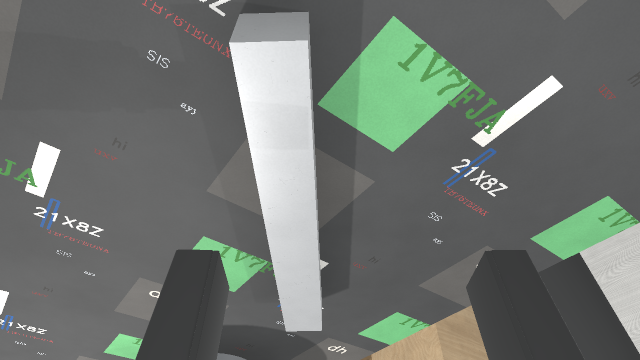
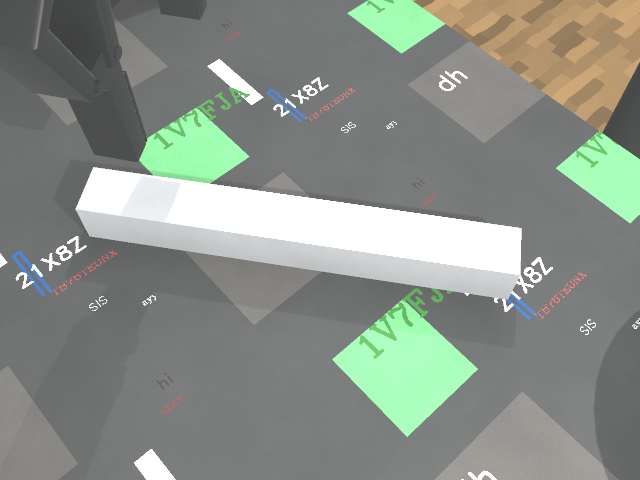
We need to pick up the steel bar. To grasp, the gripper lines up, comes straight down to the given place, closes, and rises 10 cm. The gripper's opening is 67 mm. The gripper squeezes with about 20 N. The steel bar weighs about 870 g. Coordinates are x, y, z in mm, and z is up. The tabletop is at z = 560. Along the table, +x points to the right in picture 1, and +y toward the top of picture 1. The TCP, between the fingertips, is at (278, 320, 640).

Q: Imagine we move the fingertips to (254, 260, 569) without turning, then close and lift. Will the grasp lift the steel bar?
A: Yes.
